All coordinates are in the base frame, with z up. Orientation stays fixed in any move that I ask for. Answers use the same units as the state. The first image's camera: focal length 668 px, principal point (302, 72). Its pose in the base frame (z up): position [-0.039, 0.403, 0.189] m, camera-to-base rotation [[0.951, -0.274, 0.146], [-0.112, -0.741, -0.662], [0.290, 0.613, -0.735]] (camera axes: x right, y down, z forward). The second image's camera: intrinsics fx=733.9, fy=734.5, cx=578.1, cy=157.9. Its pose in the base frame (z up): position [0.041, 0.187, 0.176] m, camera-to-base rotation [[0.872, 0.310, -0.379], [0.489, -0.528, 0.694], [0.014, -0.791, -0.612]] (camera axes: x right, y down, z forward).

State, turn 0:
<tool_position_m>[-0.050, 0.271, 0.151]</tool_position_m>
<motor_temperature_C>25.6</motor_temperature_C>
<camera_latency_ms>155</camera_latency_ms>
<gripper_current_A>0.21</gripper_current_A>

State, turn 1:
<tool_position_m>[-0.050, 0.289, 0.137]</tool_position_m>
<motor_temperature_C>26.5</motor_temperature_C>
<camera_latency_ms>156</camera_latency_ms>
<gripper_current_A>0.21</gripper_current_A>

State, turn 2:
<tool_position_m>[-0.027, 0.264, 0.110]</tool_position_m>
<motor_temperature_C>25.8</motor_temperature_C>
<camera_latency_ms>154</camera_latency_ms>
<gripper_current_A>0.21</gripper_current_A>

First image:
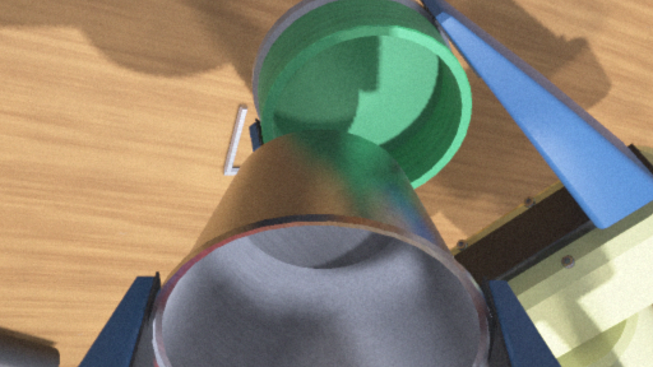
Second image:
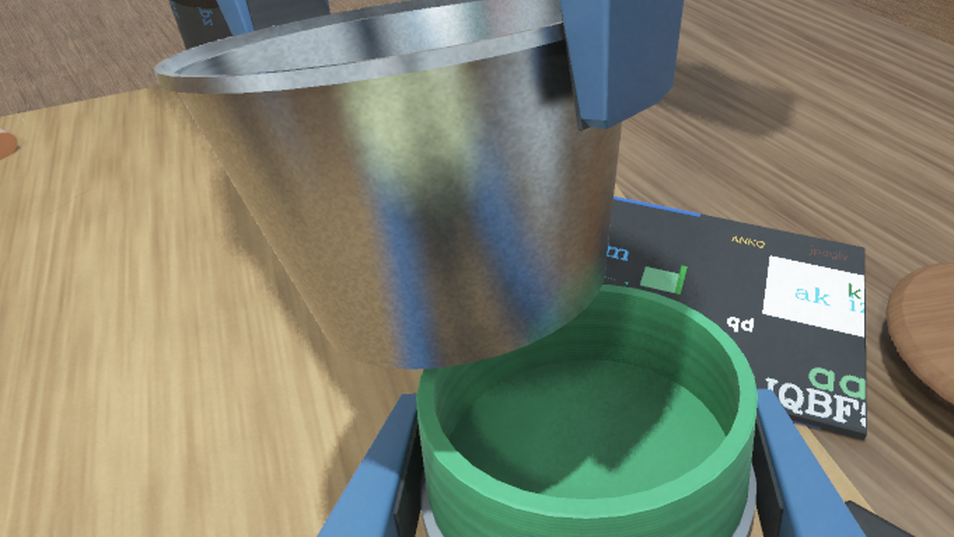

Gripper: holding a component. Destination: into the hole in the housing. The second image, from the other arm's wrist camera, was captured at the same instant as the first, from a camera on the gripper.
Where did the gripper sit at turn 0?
[-0.050, 0.271, 0.151]

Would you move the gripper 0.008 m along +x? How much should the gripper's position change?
[0.008, 0.000, 0.000]
